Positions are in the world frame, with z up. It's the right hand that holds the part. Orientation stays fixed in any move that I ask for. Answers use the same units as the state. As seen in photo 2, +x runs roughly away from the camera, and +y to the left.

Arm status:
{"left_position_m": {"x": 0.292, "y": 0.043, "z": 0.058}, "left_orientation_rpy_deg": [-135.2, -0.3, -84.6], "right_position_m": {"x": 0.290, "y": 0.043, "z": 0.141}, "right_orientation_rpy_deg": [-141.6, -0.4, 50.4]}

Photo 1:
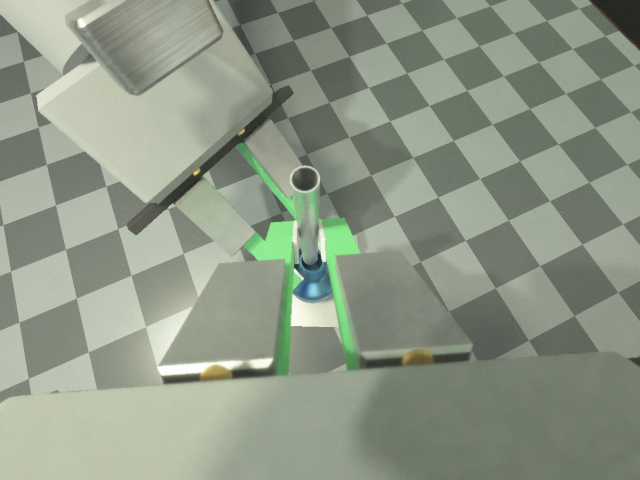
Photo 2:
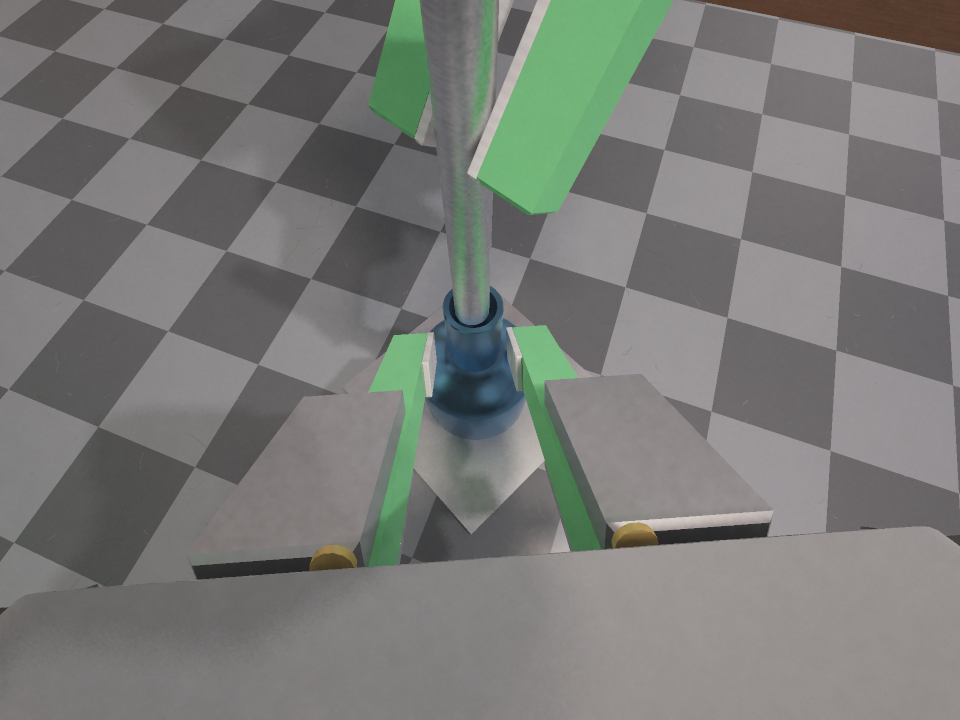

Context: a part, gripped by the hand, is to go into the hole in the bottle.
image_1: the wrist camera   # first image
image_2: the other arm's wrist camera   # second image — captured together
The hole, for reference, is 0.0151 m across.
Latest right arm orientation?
[-141.6, -0.4, 50.4]
